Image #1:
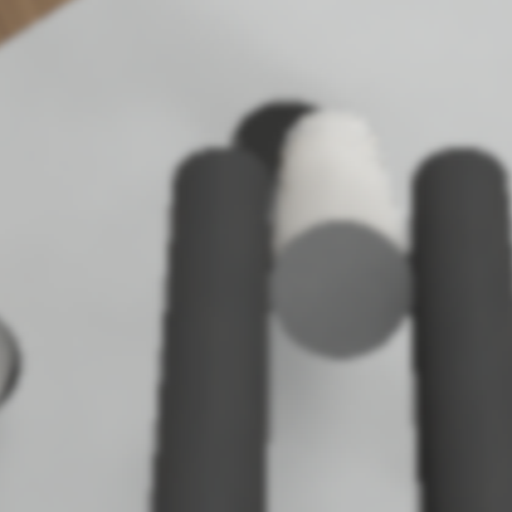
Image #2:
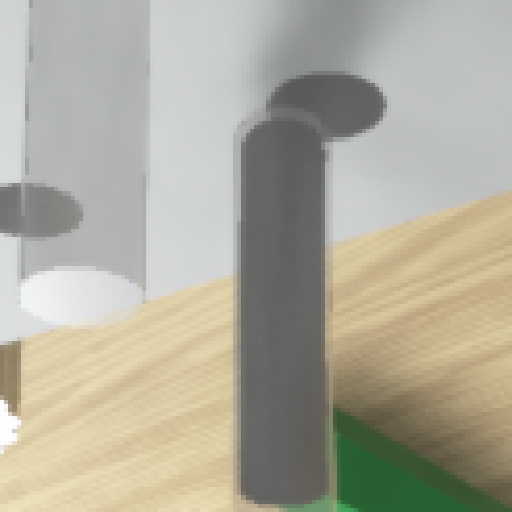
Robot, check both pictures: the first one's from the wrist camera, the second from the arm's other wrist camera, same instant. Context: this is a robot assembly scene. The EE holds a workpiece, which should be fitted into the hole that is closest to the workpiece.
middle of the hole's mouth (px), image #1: [286, 159]
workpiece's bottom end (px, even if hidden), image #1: [332, 158]
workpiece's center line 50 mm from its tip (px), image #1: [339, 266]
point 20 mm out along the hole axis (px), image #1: [284, 195]
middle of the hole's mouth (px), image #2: [326, 107]
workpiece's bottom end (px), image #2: [282, 131]
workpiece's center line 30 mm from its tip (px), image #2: [283, 462]
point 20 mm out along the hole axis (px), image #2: [328, 323]
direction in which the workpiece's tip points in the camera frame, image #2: [0.00, -0.97, 0.25]
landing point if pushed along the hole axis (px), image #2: [281, 110]
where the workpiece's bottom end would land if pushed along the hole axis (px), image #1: [332, 155]
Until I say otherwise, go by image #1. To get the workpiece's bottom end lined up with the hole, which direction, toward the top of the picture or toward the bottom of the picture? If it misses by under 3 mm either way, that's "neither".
neither
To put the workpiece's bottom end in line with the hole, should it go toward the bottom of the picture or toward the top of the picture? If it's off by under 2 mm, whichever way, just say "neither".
neither
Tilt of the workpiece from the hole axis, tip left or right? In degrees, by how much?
0°
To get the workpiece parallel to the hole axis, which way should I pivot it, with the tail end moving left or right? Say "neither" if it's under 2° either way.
neither
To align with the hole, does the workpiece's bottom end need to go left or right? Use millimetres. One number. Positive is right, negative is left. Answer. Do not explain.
-3.8
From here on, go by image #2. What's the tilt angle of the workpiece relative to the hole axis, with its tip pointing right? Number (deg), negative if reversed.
0
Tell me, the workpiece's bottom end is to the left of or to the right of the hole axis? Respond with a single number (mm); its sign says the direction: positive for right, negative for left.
-3.8
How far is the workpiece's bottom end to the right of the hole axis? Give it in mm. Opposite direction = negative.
-3.8
